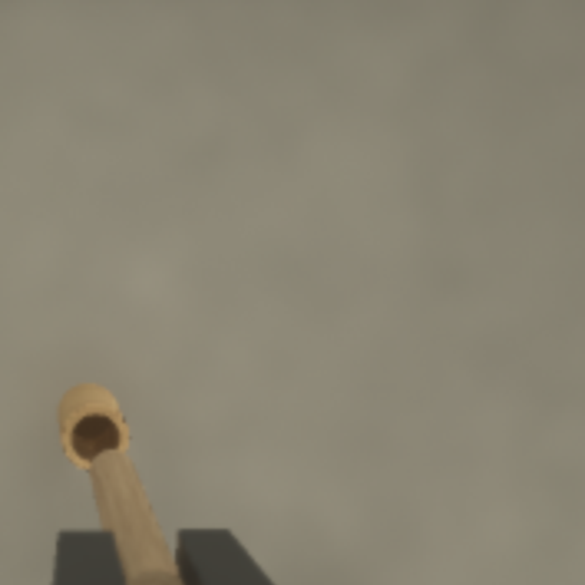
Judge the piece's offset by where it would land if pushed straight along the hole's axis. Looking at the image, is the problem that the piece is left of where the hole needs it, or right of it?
It's right of it.
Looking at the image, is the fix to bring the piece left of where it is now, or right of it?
The fix is to bring it left.
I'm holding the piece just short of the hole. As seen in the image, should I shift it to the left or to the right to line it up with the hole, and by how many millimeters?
To the left, 2.8 mm
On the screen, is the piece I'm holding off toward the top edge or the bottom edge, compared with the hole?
bottom
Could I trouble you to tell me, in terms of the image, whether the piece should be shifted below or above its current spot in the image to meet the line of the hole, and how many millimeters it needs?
Above, 4.9 mm
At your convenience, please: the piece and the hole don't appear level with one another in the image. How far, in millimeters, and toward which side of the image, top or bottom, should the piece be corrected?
Toward the top, 4.9 mm
